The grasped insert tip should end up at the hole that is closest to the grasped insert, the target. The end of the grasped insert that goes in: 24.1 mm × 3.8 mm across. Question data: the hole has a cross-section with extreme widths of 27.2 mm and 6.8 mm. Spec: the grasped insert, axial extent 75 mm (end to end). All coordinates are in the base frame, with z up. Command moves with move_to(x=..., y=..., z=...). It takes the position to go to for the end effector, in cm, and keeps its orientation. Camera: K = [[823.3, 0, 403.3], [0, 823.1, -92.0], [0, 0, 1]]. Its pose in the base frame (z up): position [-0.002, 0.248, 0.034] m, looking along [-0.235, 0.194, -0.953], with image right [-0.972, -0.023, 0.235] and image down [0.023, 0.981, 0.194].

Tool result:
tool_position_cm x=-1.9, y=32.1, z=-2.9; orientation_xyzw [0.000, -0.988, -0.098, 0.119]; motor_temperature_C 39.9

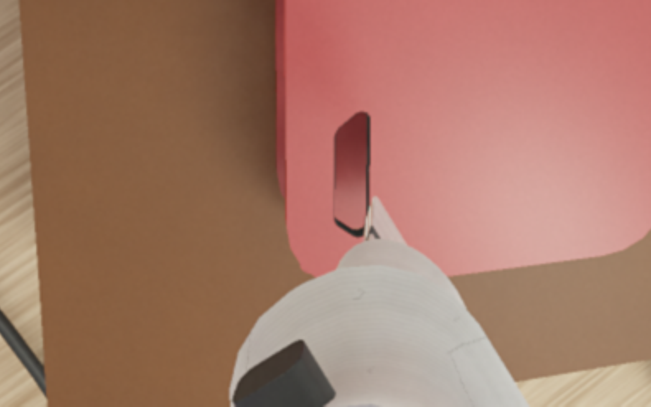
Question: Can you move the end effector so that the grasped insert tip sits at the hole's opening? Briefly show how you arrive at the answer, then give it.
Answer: Now at x=-1.9, y=32.1, z=-2.9
Move by x=0.4, y=0.0, z=-2.9
x: -1.9 + 0.4 = -1.5
y: 32.1 + 0.0 = 32.1
z: -2.9 - 2.9 = -5.8
Answer: move_to(x=-1.5, y=32.1, z=-5.8)
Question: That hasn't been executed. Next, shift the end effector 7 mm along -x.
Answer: move_to(x=-2.6, y=32.1, z=-2.9)
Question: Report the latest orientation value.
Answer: [0.000, -0.988, -0.098, 0.119]
